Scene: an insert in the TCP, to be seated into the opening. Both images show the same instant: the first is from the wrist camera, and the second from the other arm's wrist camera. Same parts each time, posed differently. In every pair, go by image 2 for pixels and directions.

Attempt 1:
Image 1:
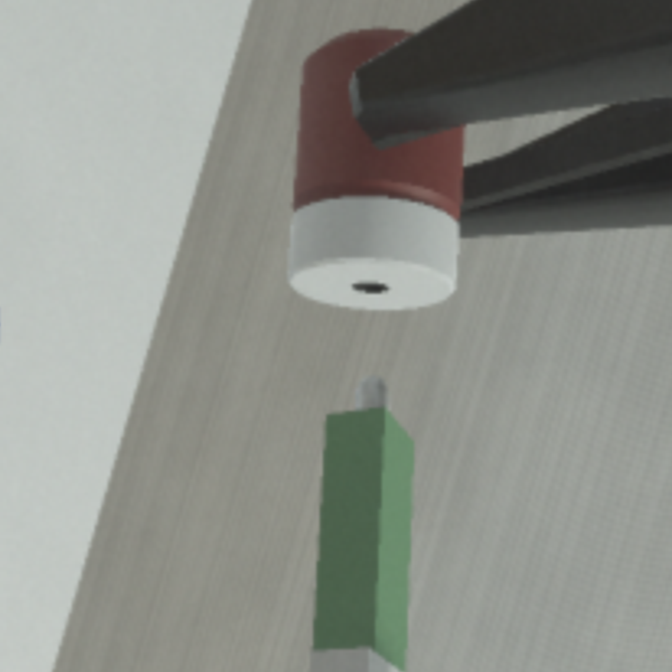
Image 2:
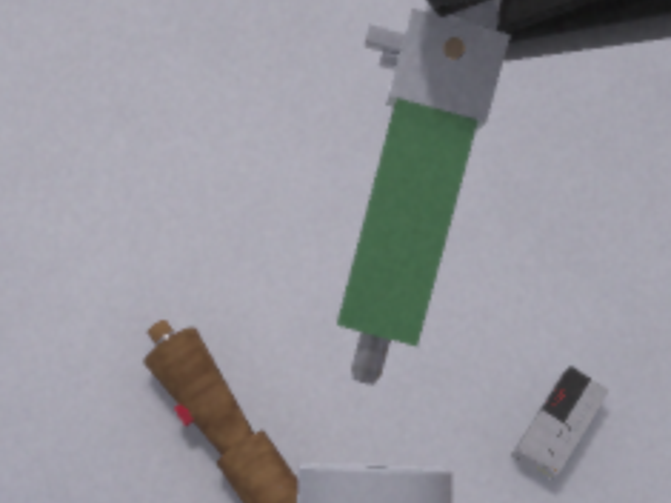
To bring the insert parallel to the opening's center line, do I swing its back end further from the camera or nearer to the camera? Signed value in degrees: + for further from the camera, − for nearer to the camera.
5
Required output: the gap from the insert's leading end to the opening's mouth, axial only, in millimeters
9.4 mm

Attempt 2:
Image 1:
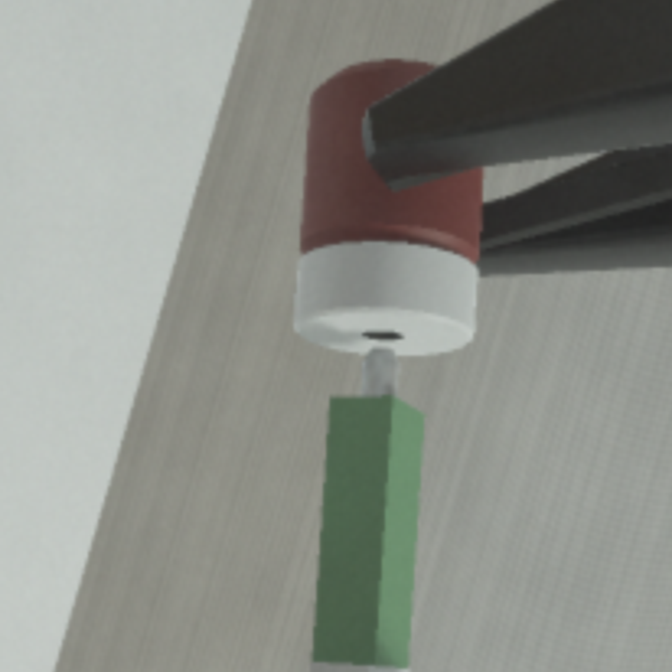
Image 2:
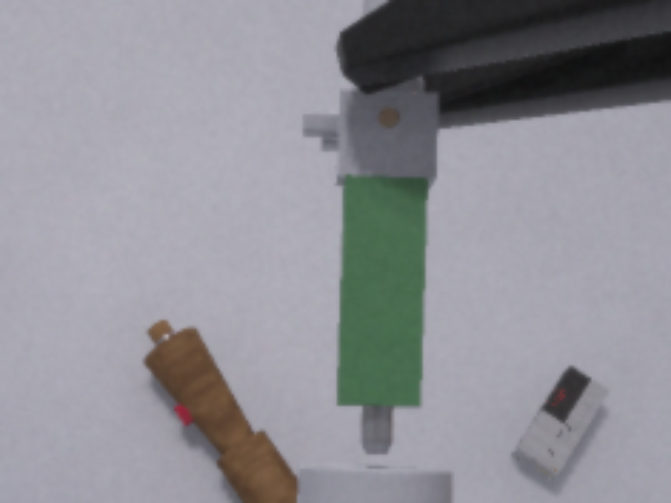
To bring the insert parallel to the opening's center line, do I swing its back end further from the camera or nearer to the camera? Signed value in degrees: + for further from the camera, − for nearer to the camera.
0
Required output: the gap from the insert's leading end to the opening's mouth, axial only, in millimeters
1.4 mm

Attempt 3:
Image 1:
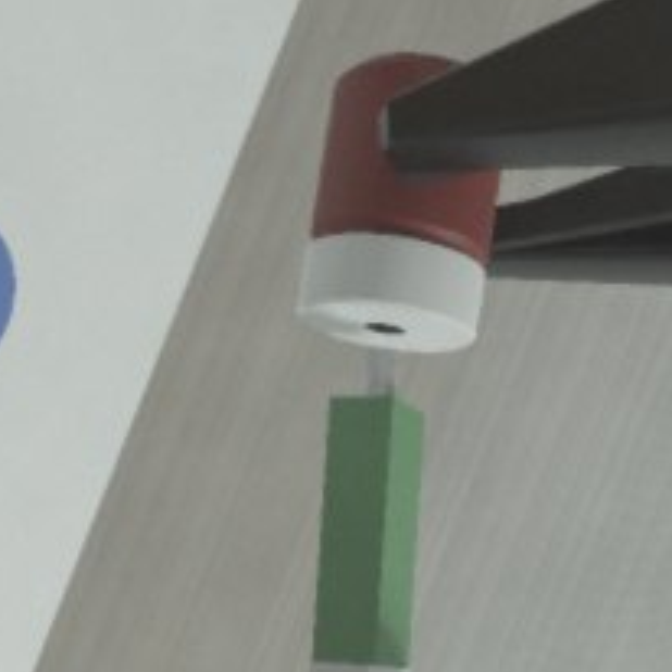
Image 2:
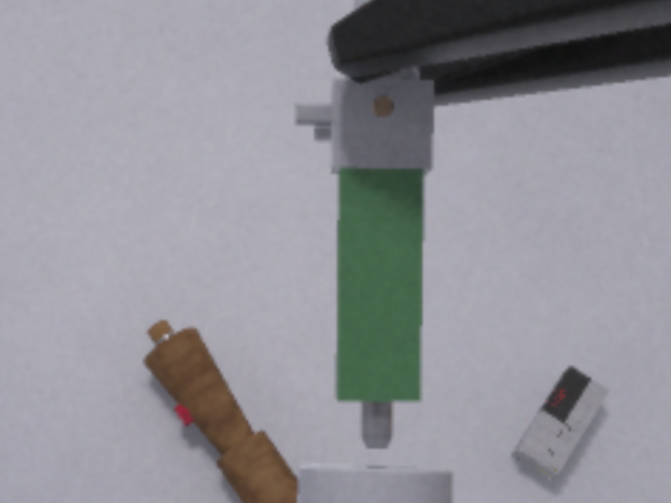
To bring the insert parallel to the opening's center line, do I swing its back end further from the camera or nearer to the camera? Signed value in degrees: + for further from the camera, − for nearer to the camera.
5
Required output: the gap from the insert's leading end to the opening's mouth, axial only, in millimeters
2.1 mm

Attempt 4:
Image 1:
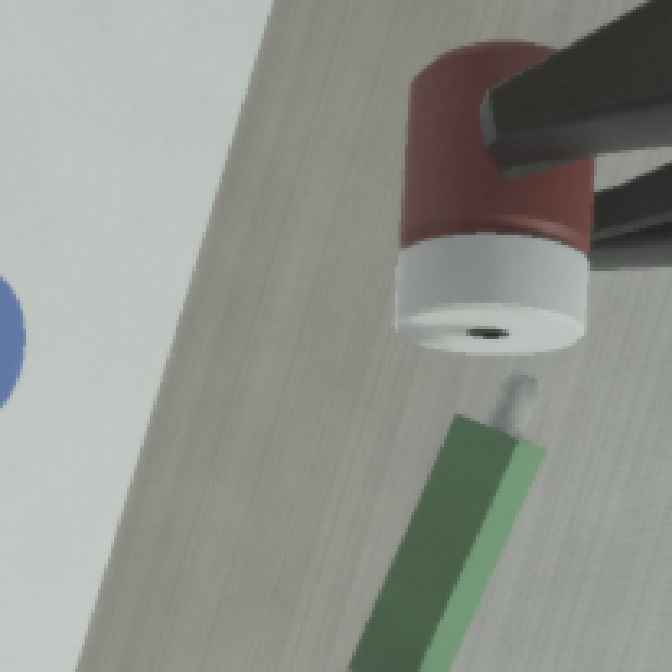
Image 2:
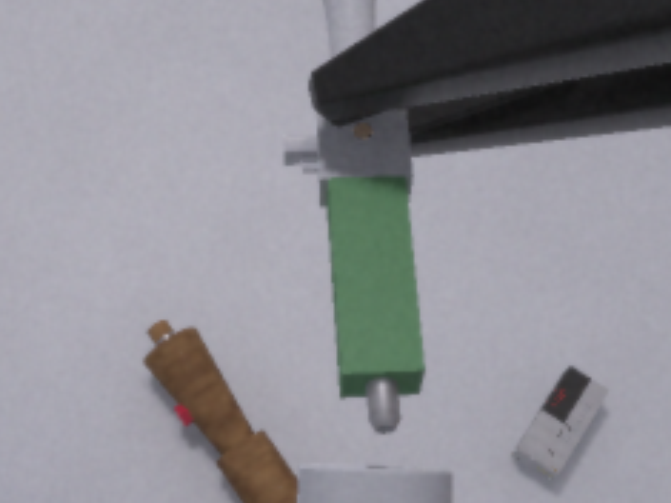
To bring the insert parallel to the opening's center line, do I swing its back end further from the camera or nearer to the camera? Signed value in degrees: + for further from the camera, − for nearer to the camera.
-22
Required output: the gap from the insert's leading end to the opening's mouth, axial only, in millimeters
4.1 mm
